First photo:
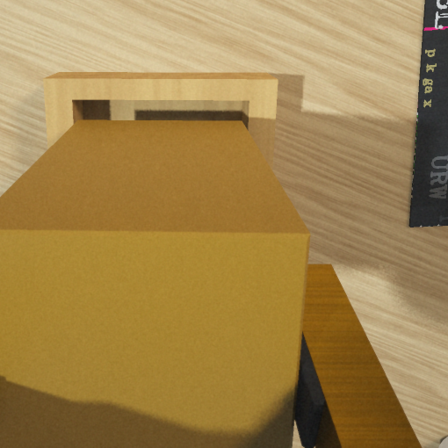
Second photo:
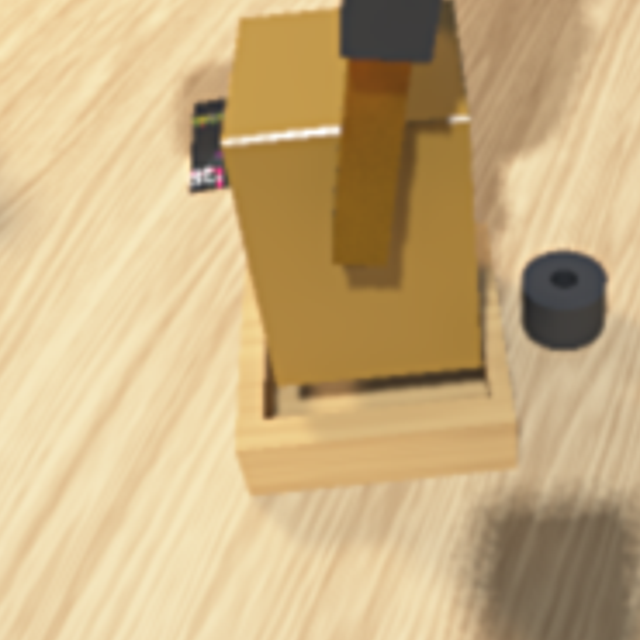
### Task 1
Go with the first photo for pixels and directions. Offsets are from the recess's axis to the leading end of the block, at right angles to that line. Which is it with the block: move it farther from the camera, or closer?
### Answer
Move it closer to the camera, 1.7 mm.
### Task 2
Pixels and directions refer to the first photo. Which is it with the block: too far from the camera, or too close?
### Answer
Too far from the camera, 1.7 mm.
